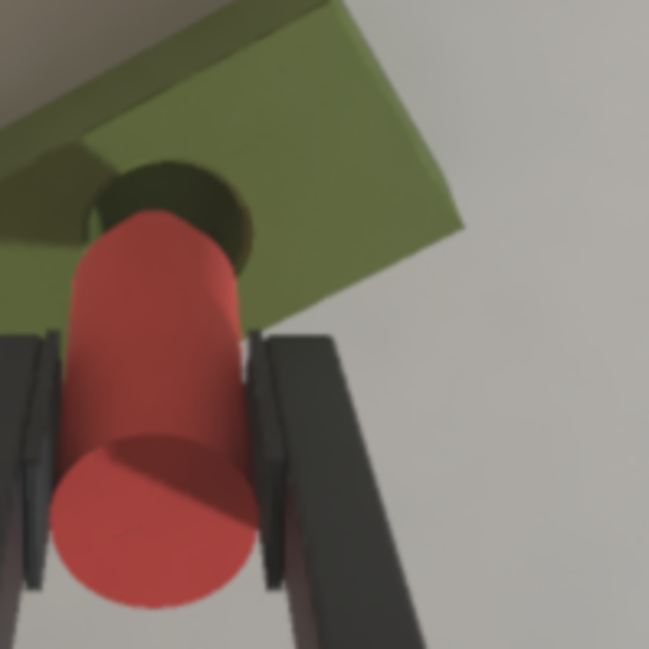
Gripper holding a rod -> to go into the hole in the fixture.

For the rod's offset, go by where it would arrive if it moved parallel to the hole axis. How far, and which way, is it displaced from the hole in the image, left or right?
1.4 mm left

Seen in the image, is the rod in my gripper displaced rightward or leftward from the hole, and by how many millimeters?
Leftward, 1.4 mm

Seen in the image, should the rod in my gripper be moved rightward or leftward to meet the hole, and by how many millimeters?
Rightward, 1.4 mm

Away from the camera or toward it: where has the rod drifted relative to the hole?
Toward it

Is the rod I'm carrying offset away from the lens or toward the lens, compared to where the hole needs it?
It's offset toward the lens.
